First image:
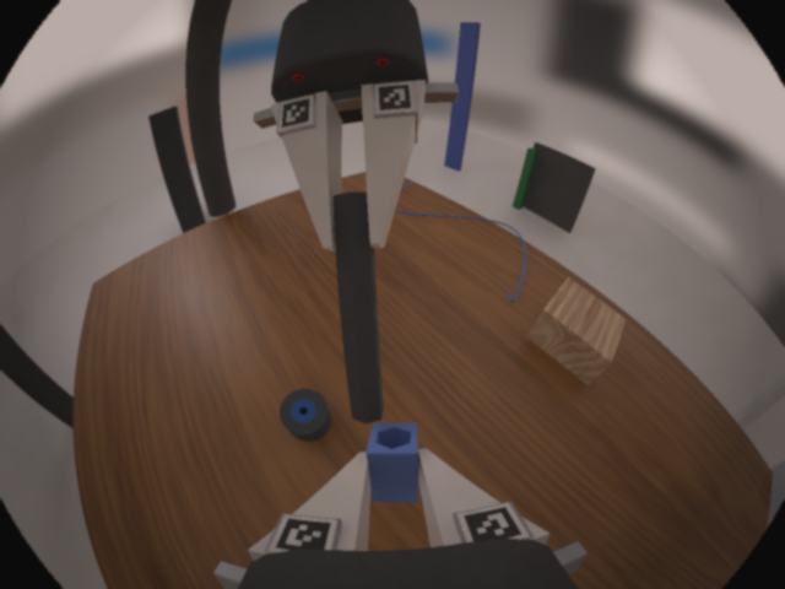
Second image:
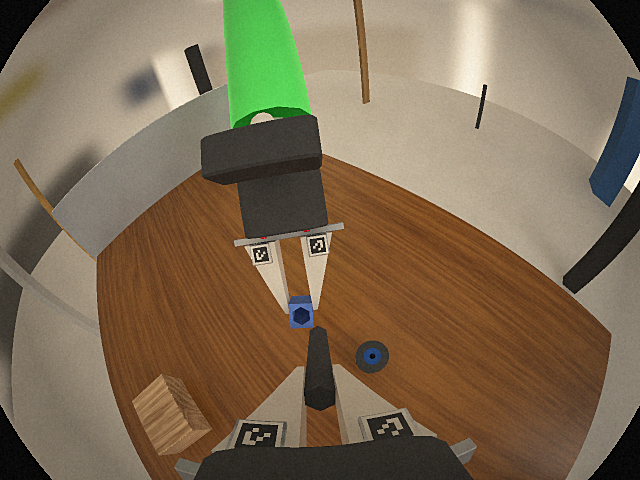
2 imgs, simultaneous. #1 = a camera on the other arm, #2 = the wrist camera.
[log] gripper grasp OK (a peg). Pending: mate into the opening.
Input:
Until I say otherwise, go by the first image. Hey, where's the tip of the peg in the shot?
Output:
(368,415)

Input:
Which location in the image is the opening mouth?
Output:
(393,437)

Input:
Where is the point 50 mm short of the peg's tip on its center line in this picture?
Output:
(359,318)

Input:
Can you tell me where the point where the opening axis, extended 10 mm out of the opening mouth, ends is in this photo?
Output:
(392,418)

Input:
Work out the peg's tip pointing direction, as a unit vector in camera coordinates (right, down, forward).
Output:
[0.04, 0.98, 0.19]

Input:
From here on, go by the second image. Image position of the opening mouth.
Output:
(301,316)

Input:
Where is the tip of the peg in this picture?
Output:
(318,334)

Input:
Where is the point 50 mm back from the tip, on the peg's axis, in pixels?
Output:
(318,356)

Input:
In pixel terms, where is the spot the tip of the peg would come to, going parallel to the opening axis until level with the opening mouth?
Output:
(318,333)

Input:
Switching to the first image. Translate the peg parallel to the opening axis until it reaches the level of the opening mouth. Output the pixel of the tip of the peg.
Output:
(368,416)

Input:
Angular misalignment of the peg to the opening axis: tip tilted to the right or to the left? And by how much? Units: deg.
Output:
0°

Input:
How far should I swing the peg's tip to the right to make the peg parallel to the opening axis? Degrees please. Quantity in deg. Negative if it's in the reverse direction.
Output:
0

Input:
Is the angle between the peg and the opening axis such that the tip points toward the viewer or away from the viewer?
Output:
away

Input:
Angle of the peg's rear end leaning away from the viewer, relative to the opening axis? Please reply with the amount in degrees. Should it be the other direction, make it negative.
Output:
-5

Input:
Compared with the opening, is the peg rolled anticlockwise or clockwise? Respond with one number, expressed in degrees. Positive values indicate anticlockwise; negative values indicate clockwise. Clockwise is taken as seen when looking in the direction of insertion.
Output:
-2

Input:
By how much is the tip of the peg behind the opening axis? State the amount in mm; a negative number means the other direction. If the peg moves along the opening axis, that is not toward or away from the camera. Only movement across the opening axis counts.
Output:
19.8

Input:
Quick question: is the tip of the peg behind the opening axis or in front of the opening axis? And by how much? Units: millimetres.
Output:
behind, 19.8 mm

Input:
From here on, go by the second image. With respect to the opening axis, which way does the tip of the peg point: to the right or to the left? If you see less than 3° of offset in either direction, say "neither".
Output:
neither

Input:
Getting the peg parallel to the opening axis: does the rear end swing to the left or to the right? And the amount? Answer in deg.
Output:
right, 2°
